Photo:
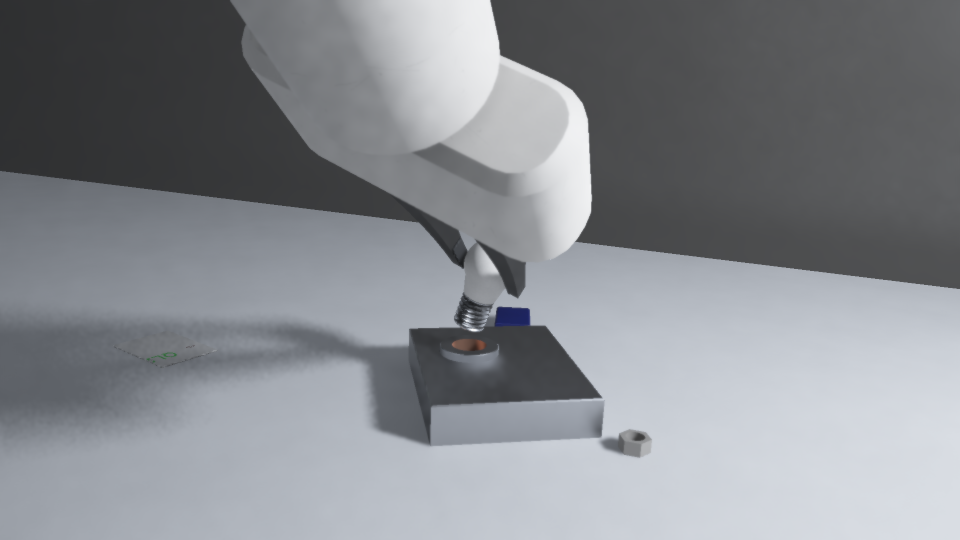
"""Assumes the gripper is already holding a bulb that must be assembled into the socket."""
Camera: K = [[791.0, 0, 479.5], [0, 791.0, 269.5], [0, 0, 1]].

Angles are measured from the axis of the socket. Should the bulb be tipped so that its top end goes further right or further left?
left
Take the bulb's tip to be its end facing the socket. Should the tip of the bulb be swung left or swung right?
It should be swung right.
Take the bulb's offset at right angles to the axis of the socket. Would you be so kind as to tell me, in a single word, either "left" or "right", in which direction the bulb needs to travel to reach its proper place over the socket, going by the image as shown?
right
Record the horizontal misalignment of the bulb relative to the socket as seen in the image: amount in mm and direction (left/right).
1 mm left
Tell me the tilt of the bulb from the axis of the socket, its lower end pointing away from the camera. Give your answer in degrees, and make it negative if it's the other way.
9
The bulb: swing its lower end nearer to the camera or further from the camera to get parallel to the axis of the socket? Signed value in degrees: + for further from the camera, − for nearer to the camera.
-9
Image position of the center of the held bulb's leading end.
(468, 323)
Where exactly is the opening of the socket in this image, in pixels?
(469, 344)
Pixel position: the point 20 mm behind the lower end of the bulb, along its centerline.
(481, 290)
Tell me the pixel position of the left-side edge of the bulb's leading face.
(454, 319)
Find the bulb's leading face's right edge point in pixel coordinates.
(482, 328)
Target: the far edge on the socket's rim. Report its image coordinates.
(469, 338)
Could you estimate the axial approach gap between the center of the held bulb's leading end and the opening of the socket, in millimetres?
12 mm
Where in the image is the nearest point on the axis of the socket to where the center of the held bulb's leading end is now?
(470, 323)
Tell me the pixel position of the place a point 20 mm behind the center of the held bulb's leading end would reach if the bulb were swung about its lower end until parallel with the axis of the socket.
(469, 286)
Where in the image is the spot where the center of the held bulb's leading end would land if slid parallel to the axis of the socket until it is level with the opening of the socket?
(467, 345)
